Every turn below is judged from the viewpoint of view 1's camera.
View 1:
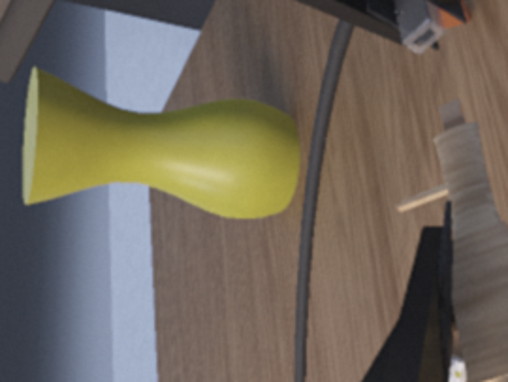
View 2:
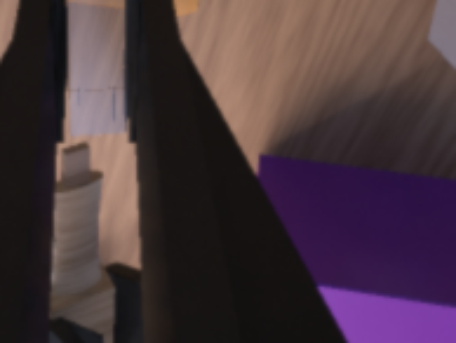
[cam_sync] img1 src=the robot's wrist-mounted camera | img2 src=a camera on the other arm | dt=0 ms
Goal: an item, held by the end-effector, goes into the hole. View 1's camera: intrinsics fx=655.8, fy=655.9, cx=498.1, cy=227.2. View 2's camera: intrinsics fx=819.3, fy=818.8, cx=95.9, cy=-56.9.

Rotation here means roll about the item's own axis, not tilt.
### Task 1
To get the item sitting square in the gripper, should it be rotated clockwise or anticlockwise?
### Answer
clockwise

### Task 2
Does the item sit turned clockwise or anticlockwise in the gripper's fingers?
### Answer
anticlockwise
